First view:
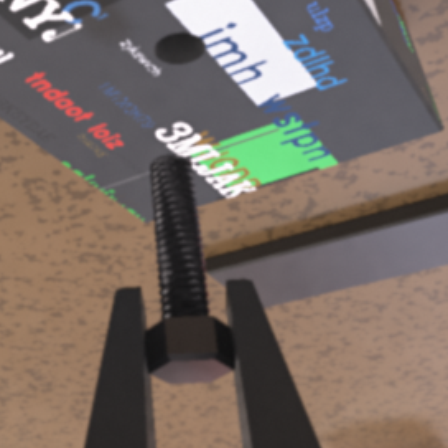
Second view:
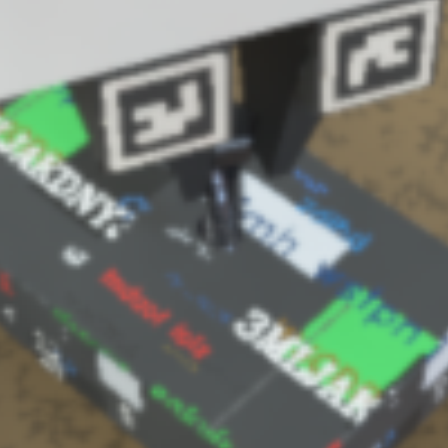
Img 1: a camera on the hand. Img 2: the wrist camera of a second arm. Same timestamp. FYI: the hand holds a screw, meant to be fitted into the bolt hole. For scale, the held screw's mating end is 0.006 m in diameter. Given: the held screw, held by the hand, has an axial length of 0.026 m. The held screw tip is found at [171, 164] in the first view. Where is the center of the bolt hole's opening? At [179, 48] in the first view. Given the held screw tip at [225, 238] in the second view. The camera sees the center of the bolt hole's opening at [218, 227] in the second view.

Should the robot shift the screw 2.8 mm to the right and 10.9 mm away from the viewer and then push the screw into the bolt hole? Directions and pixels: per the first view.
No. That move goes the wrong way. Move the screw 2.8 mm to the right and 10.9 mm toward the viewer. Then guide it straight in.

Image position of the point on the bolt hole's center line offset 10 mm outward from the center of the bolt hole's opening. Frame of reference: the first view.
[187, 113]

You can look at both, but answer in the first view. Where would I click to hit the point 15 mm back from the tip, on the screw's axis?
[182, 275]

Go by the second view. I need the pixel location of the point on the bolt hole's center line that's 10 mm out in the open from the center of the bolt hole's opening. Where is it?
[217, 187]

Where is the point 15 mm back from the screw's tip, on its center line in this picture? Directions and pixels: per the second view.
[224, 173]

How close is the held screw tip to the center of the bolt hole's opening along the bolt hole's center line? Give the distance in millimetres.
10.8 mm

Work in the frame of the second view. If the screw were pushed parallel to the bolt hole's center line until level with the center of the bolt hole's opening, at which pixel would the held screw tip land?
[225, 280]

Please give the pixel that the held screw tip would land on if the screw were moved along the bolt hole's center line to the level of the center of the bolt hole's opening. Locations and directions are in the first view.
[164, 96]

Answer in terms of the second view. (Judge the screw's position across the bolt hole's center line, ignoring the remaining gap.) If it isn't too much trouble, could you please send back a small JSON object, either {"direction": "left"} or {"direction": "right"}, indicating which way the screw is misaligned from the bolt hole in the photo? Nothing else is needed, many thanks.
{"direction": "right"}

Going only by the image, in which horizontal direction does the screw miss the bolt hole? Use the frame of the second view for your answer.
Rightward
